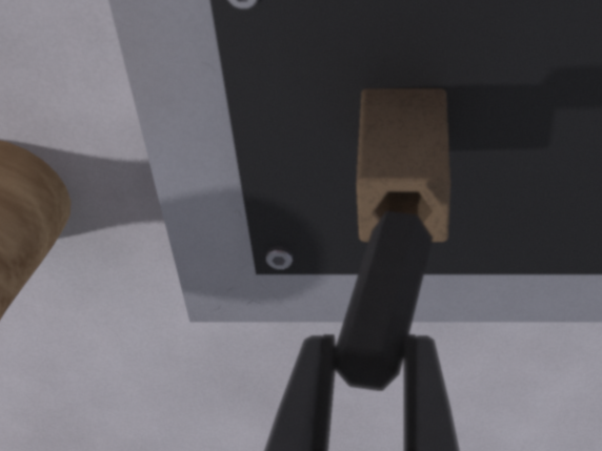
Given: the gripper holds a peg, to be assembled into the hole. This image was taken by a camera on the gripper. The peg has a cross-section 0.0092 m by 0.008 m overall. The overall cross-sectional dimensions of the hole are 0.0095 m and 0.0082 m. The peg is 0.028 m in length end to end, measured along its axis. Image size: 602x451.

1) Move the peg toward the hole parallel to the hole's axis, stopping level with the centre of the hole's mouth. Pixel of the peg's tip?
[403, 186]
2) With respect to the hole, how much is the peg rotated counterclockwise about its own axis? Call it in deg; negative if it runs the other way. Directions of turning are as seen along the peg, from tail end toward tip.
0
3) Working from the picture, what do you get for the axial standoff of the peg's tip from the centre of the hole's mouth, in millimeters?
11 mm
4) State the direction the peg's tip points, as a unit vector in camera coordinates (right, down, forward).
[0.18, -0.73, 0.66]
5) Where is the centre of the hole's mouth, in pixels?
[403, 212]
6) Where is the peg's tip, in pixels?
[402, 231]
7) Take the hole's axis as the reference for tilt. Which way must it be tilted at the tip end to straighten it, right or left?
left
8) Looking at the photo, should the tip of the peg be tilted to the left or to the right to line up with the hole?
To the left.
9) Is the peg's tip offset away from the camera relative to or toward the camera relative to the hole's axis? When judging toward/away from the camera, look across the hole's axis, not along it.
Toward
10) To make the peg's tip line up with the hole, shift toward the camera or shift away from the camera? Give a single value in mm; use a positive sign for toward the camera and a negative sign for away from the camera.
-5
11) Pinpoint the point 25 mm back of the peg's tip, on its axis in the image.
[368, 356]
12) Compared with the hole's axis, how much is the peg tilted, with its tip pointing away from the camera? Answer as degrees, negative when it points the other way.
0
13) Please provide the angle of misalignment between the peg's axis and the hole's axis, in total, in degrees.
10 deg
